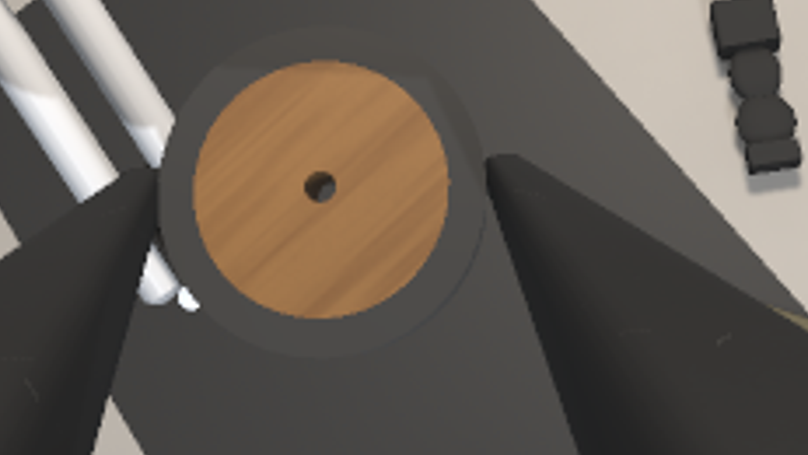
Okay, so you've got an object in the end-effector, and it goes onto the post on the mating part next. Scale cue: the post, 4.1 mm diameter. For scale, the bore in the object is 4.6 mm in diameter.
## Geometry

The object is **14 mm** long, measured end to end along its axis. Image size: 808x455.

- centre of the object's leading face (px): (332, 198)
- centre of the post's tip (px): (191, 297)
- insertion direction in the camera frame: [-0.06, -0.06, 1.00]
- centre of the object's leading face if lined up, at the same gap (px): (185, 310)
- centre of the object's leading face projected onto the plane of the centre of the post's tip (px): (332, 188)

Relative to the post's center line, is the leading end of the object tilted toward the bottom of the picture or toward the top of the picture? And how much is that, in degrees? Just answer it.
17 deg down

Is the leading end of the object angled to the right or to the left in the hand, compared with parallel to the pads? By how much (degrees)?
7 deg right

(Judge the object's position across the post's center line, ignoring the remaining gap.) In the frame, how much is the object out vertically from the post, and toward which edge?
17 mm, toward the top edge
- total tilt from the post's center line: 19 deg
